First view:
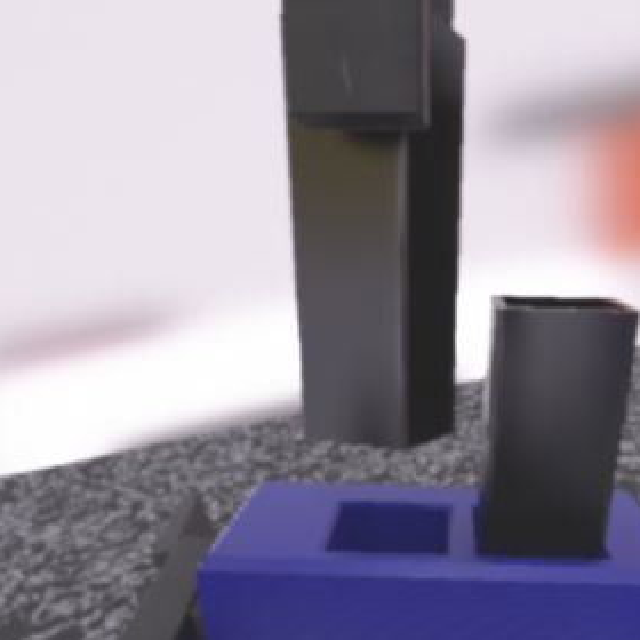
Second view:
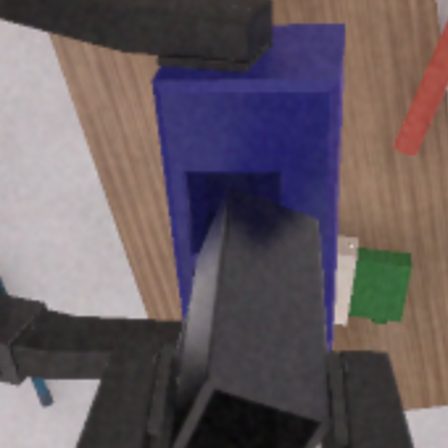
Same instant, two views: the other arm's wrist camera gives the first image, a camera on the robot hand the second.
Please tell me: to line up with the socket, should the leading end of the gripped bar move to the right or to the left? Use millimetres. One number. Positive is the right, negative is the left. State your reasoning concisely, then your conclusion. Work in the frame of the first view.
Leading end at [381, 434], socket at [391, 525]
Gap along the axis ≈ 14.3 mm
Pushed straight in, it lands at [382, 510]
Its miss has a component of 8.3 px to the left
Scale that way ≈ 5.58 px/mm
Offset = 8.3 / 5.58 = 1.5 mm
Final answer: 1.5

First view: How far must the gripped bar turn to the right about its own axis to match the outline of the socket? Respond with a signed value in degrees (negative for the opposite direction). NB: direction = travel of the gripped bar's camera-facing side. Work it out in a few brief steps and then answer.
Across its leading end, its midline runs from [333, 428] to [433, 440]
Matched to the socket, that would run from [324, 432] to [438, 435]
So it's rolled about 24° to the left
Final answer: 24

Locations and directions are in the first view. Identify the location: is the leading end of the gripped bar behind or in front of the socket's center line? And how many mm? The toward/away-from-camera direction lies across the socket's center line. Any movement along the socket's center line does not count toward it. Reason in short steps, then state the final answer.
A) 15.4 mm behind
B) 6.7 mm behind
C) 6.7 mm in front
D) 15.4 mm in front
The first view: leading end at [381, 434], socket at [391, 525]
The second view: leading end at [256, 243], socket at [234, 217]
Let g be the gap along the axis, d the offset away from the first view's camera, and s the offset to the right in the first view
s ≈ -1.5 mm
In the first view it looks 15.8 mm out along the axis: 0.91 g + 0.41 d = 15.8
In the second view it looks 5.7 mm across the axis (right is positive): 0.93 d + 0.38 s = 5.7
Solving: g = 14.3 mm, d = 6.7 mm
Final answer: B

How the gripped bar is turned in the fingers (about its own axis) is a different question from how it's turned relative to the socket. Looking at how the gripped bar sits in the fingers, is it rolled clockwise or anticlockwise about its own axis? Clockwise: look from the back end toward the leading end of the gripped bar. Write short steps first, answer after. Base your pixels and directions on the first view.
Across its leading end, its midline runs from [333, 428] to [433, 440]
Square in the fingers, that would run from [325, 432] to [438, 436]
So it's rolled about 20° clockwise
Final answer: clockwise

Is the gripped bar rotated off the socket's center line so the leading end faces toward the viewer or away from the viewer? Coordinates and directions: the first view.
toward

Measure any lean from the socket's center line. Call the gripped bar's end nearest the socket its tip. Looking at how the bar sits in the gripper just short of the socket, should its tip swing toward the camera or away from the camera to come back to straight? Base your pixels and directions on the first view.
Its tip should swing 5° away from the camera.
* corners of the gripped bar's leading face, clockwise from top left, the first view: [299, 438], [362, 420], [457, 430], [405, 451]
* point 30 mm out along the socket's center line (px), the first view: [389, 347]
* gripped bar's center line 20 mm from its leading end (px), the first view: [380, 310]
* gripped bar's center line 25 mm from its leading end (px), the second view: [252, 316]
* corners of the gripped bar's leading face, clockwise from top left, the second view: [228, 185], [321, 220], [281, 296], [194, 265]
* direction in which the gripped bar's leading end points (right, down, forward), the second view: [0.05, -0.67, 0.74]
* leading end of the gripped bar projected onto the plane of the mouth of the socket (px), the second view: [263, 209]
